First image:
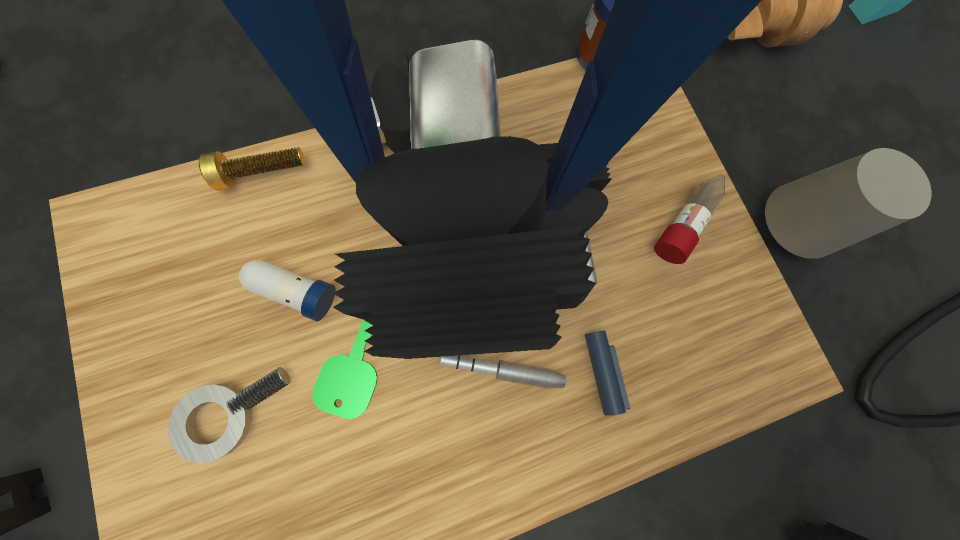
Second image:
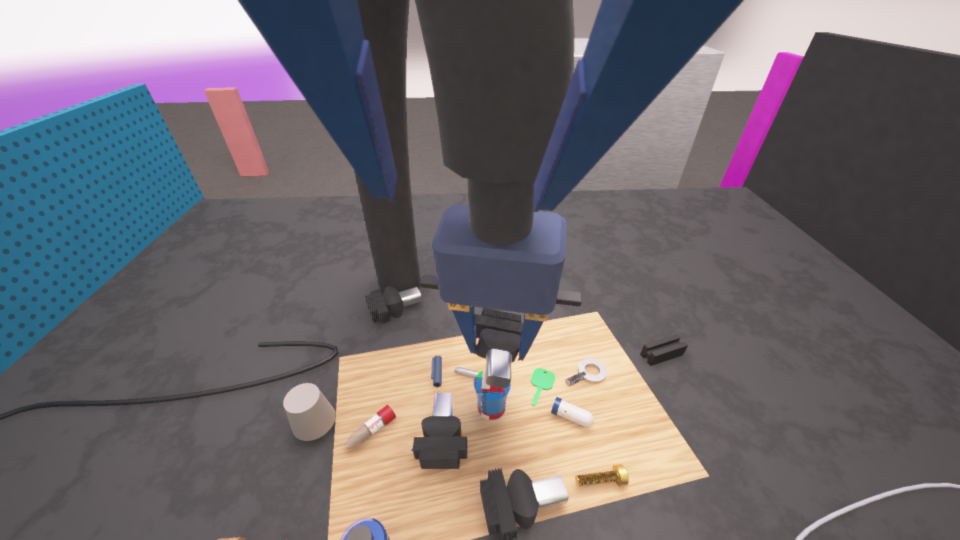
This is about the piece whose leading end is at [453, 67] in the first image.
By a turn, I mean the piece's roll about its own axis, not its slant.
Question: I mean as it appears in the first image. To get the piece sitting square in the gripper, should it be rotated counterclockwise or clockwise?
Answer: Clockwise

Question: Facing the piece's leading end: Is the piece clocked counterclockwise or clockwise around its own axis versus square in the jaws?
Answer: Clockwise
